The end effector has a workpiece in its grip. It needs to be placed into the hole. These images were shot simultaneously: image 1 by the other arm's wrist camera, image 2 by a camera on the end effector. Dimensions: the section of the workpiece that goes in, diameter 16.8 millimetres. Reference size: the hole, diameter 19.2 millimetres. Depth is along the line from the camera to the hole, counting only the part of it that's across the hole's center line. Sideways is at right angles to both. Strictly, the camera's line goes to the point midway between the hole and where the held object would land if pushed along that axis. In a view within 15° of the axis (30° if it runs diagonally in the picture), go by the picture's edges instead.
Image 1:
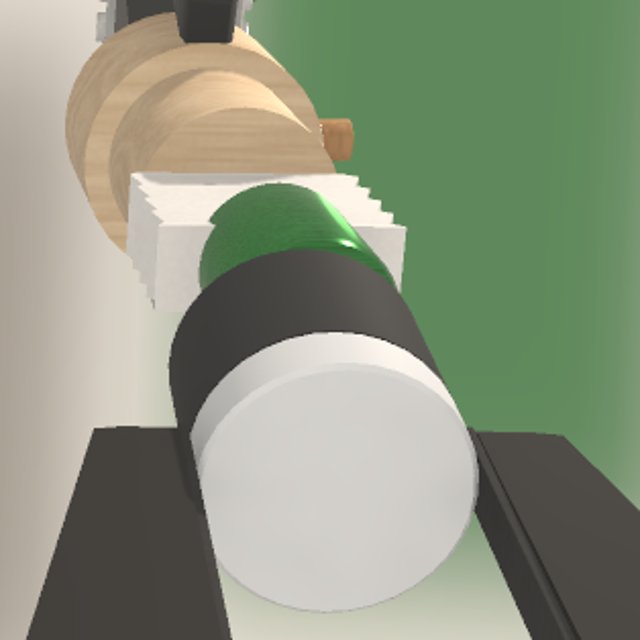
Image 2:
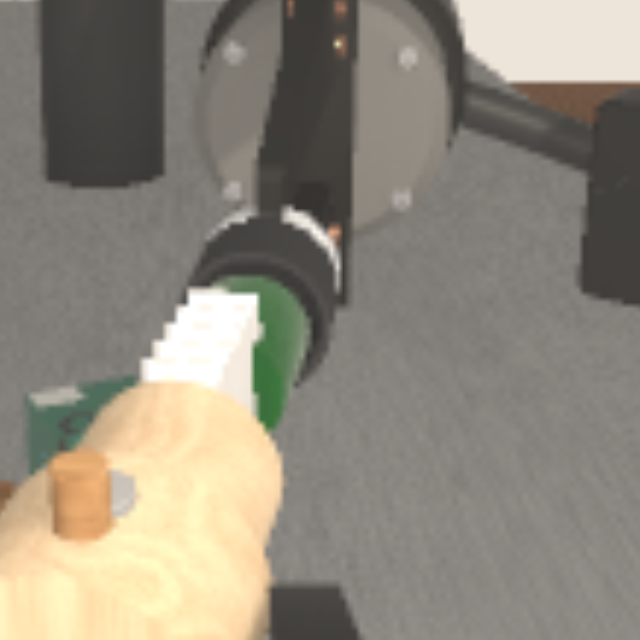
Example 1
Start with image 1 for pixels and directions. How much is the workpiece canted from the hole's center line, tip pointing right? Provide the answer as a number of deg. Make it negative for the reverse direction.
+6

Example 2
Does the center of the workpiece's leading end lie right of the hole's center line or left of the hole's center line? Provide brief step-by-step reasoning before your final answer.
Tip at x=316, y=322, hole at x=294, y=365
Gap along the axis ≈ 8.1 mm
Pushed straight in, it lands at x=330, y=358
Its miss has a component of 36.0 px right
Scale that way ≈ 11.02 px/mm
Offset = 36.0 / 11.02 = 3.3 mm
Final answer: Right

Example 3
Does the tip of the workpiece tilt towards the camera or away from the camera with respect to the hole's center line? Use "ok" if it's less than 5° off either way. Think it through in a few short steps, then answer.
Tip at x=316, y=322
50 mm back along its center line: x=218, y=182
If it were straight, that would be at x=252, y=146
The difference has a component of 22.1 px away from the camera
At about 7.92 px/mm, that's 22.1 / 7.92 = 2.8 mm
Its tail end leans asin(2.8 / 50) = 3° that way, so its tip points towards the camera
Final answer: ok
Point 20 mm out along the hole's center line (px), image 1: x=266, y=280
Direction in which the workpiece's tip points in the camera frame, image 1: [0.08, 0.32, -0.94]
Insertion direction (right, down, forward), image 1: [0.01, 0.40, -0.91]
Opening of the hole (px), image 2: x=253, y=325
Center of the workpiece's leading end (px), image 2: x=252, y=326
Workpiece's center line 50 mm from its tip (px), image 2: x=155, y=528
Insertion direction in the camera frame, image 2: [0.15, -0.28, 0.95]
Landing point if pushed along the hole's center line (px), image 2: x=258, y=306

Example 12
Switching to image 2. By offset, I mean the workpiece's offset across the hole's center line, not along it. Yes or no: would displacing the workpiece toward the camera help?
No

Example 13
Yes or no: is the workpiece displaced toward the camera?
Yes
